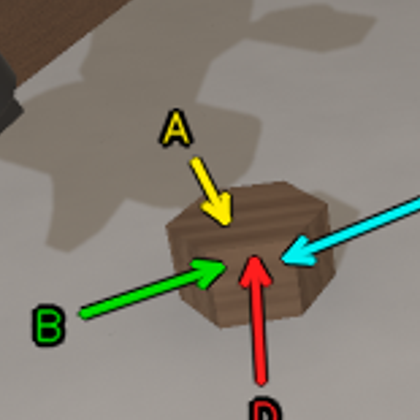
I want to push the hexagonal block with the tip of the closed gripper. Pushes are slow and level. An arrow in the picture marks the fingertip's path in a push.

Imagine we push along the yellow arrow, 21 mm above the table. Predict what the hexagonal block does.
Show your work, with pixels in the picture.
The push goes from (195, 161) to (225, 220).
In the picture, it goes mostly down.
The center of mass is at (253, 251). Projected to the push's height, it's at (250, 232).
The push's line passes left of the center of mass.
Pushing down, left of the center of mass, turns it counterclockwise.
Answer: It slides, and turns counterclockwise by about 20° (seen from above).
